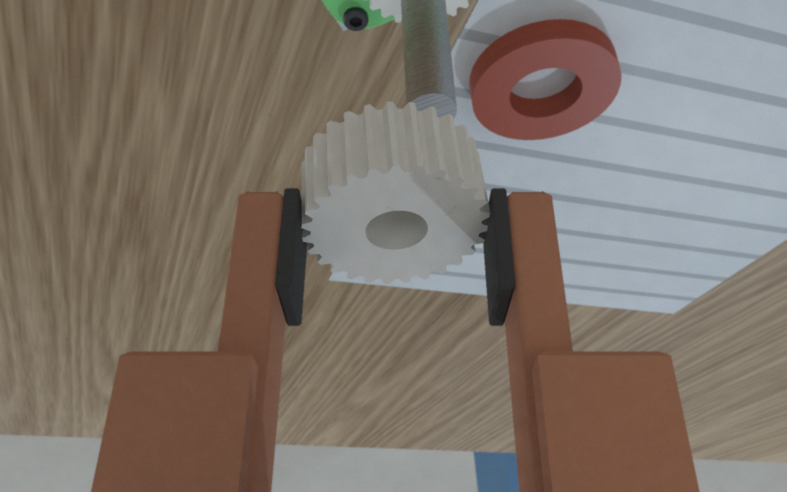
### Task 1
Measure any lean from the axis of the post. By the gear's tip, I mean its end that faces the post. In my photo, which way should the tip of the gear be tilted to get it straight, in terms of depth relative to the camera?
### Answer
Toward the camera
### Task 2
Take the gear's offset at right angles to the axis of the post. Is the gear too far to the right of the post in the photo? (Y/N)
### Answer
N
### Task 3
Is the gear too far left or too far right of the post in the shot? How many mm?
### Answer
Left, 7.8 mm
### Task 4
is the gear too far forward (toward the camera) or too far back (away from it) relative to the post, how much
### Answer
too far forward, 2.4 mm
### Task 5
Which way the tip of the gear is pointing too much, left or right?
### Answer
It points too much to the left.
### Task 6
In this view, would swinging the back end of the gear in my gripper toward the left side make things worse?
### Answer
No
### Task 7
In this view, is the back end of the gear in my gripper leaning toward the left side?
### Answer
No
